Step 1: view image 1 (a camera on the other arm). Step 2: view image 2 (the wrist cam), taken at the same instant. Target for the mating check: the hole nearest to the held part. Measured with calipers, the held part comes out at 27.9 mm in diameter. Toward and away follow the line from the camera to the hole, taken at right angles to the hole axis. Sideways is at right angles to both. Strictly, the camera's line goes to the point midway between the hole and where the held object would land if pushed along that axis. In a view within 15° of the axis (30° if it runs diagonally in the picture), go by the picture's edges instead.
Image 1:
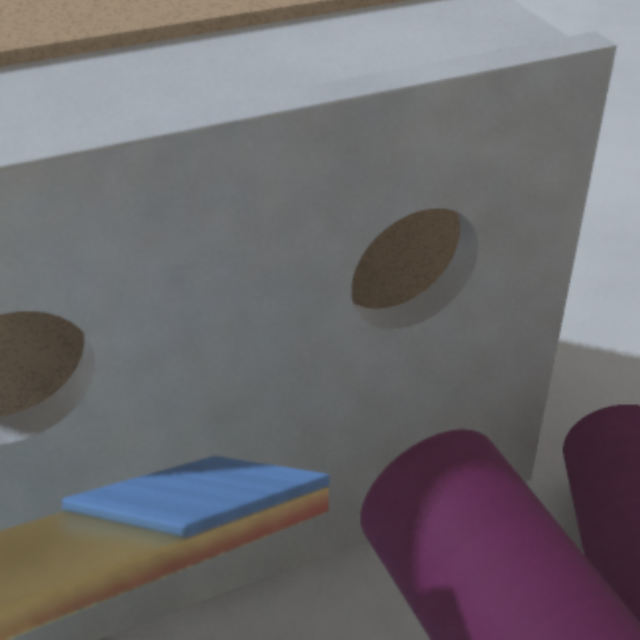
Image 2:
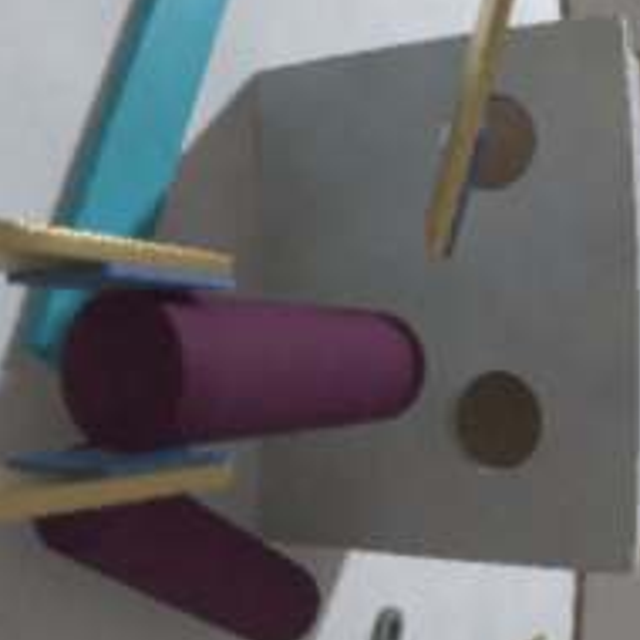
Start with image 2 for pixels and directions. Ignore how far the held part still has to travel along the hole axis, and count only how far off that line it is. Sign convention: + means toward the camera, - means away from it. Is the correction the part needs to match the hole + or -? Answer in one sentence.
The correction is +.
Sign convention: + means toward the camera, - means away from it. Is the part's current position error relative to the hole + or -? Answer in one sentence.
The error is -.
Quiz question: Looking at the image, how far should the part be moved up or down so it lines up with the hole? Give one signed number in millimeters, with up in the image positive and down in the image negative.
-16.9 mm
